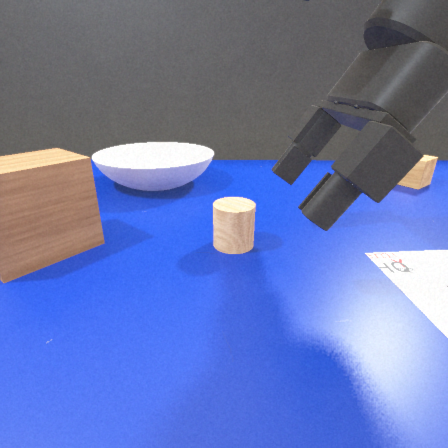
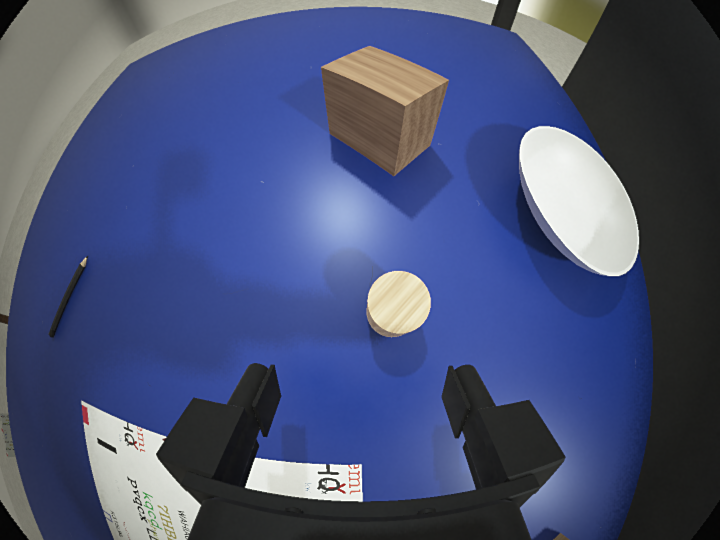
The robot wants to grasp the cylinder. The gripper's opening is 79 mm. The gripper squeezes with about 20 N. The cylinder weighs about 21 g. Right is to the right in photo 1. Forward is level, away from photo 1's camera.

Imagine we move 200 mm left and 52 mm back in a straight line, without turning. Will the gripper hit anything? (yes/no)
yes
